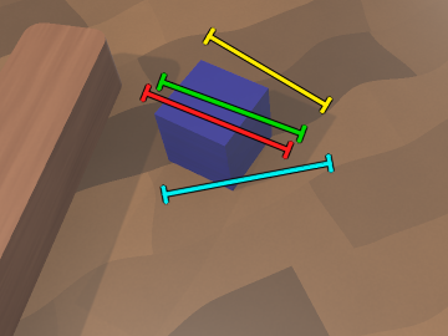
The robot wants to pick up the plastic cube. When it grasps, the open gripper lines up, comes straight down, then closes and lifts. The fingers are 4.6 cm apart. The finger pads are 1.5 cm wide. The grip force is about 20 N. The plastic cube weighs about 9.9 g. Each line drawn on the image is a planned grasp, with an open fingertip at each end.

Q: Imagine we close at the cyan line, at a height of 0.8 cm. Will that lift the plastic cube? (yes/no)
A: no
